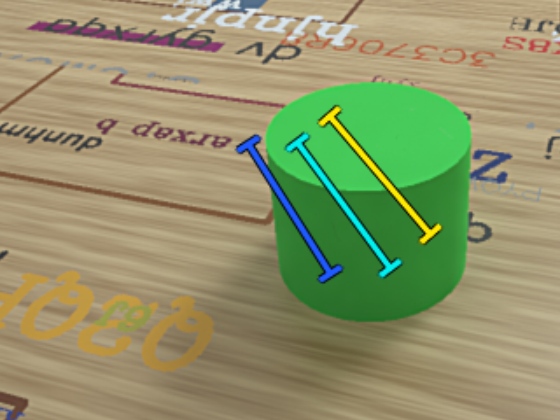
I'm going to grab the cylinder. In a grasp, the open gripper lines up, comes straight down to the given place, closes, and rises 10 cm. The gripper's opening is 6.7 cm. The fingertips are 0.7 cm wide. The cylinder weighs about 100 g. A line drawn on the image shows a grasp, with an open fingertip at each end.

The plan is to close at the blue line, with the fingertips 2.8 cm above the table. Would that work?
No
